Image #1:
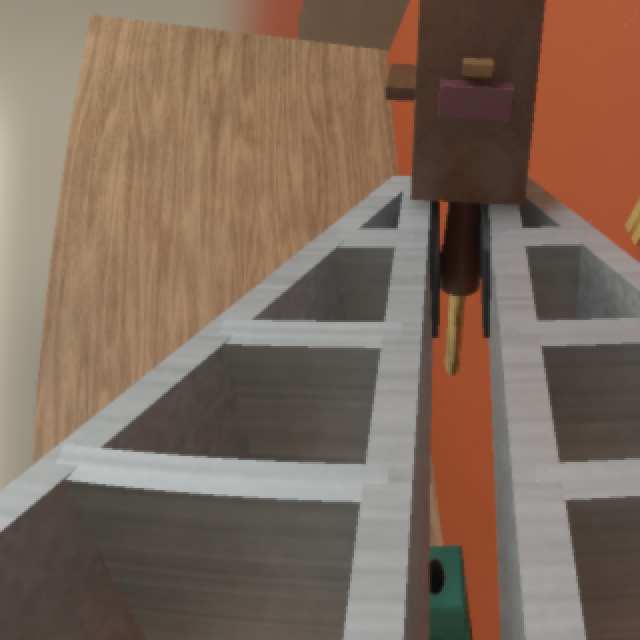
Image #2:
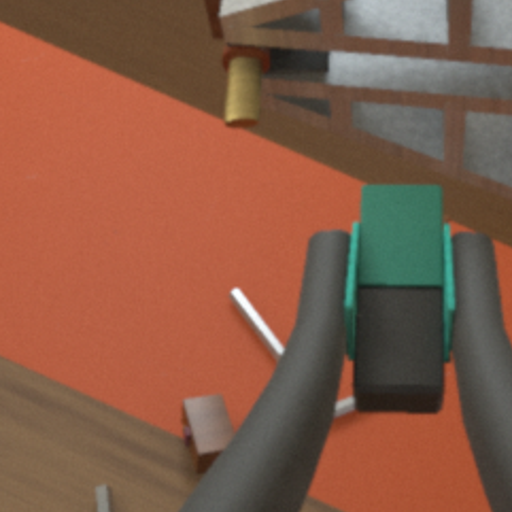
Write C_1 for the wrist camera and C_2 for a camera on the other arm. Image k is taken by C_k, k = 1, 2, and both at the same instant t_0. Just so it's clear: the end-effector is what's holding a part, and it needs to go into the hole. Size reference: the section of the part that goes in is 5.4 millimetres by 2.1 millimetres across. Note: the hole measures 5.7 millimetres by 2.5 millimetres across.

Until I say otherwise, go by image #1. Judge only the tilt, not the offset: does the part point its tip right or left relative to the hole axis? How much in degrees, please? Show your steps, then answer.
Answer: Tip at (452, 364)
50 mm back along its center line: (477, 19)
If it were straight, that would be at (423, 31)
The difference has a component of 57.1 px right
At about 8.94 px/mm, that's 57.1 / 8.94 = 6.4 mm
Its back end leans asin(6.4 / 50) = 7° that way, so its tip points left
=> 7° left

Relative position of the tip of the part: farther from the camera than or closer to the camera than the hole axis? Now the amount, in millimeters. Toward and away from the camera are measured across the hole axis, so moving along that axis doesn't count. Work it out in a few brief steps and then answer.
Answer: Image #1: tip at (452, 364), hole at (435, 576)
Image #2: tip at (241, 123), hole at (401, 200)
Let g be the gap along the axis, d the offset away from image #1's camera, and s the offset to the right in image #1
s ≈ 5.9 mm
In image #1 it looks 29.1 mm out along the axis: 0.53 g + 0.85 d - 0.04 s = 29.1
In image #2 it looks 11.1 mm out along the axis: 0.8 g + 0.04 d - 0.6 s = 11.1
Solving: g = 17.1 mm, d = 23.8 mm
=> 23.8 mm farther

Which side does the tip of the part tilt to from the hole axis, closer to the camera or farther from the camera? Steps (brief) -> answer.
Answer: If it were straight, the part would be seen about 46° from end-on
It's seen about 50° from end-on
Its back end leans 50 - 46 = 4° farther from the camera, so its tip points closer to the camera
=> Closer

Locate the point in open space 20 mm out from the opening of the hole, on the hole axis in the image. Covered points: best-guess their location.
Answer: (421, 489)

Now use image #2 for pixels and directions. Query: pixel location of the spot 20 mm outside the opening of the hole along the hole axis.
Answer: (403, 90)

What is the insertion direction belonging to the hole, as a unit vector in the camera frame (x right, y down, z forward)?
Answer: [-0.03, 0.86, -0.50]

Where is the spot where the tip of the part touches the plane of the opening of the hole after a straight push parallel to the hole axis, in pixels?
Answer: (228, 215)

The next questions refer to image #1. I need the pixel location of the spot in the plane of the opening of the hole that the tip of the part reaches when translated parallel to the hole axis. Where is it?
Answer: (460, 442)

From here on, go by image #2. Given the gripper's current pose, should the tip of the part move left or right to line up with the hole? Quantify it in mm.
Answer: 23.6 mm right

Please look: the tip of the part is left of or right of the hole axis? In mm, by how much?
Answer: 23.6 mm left
